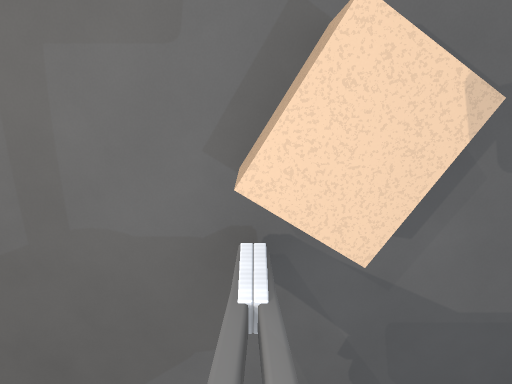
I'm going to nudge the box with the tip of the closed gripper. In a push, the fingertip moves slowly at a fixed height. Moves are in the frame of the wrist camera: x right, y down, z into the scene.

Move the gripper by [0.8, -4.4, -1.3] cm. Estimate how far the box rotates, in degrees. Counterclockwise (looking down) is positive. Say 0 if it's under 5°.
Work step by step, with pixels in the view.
The push goes from [253, 259] to [271, 164].
In the view, it goes mostly up.
The center of mass is at [346, 139]. Projected to the push's height, it's at [339, 137].
The push's line passes left of the center of mass.
Pushing up, left of the center of mass, turns it clockwise.
Answer: -21
